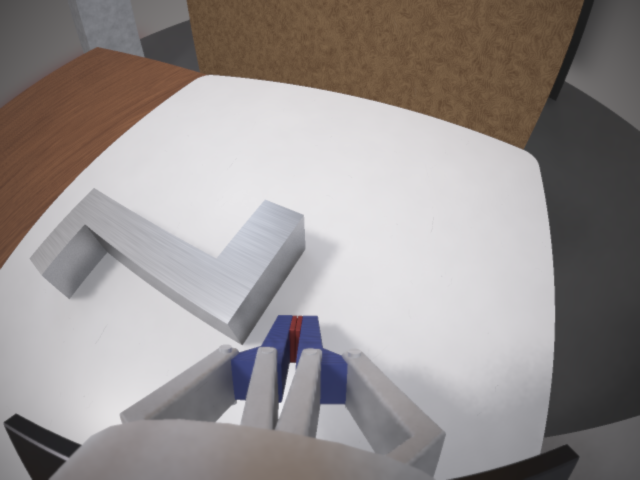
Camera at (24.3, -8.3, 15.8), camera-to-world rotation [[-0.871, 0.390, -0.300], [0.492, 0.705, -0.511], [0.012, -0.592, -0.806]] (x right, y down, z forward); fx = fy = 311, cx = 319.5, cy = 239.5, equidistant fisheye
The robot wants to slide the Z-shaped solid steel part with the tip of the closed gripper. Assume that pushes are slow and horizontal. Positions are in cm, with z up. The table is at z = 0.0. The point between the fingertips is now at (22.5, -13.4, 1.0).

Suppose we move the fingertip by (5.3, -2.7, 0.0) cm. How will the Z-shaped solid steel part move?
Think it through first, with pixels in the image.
The push goes from (298, 331) to (186, 330).
In the image, it goes mostly left.
The center of mass is at (150, 255). Projected to the push's height, it's at (154, 260).
The push's line passes below the center of mass.
Pushing left, below the center of mass, turns it clockwise.
Answer: It slides, and turns clockwise by about 15° (seen from above).
